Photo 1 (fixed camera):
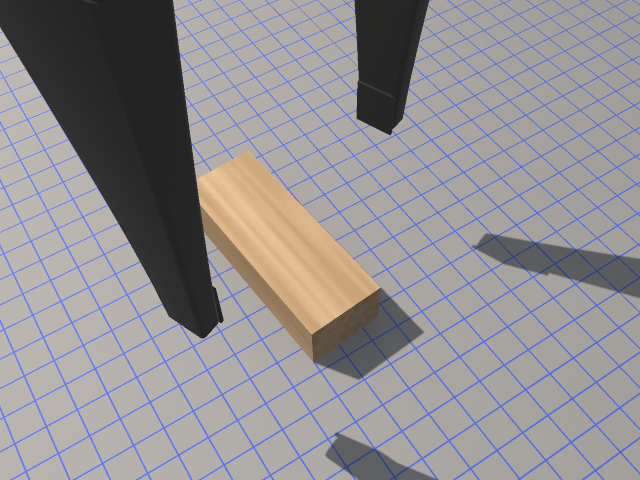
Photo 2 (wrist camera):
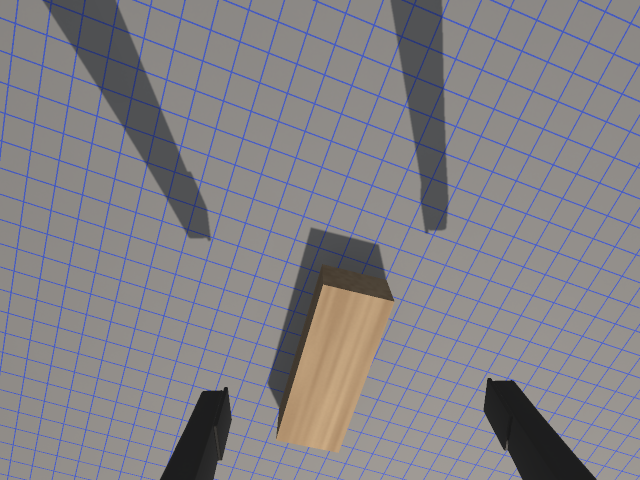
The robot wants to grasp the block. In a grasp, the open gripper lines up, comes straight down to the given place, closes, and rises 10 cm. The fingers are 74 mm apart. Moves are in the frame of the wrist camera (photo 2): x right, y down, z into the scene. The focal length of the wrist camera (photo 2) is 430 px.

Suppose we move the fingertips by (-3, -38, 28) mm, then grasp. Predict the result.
A finger catches its edge, and pushes it aside.
